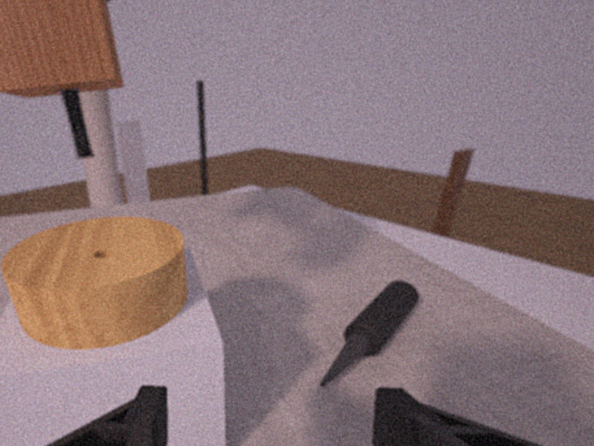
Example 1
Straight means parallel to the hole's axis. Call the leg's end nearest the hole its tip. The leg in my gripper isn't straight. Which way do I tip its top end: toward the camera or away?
Toward the camera.
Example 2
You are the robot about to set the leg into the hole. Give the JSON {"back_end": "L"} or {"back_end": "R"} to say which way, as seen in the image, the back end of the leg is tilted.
{"back_end": "L"}
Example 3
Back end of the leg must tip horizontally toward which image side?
Right
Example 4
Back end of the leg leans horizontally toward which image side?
Left
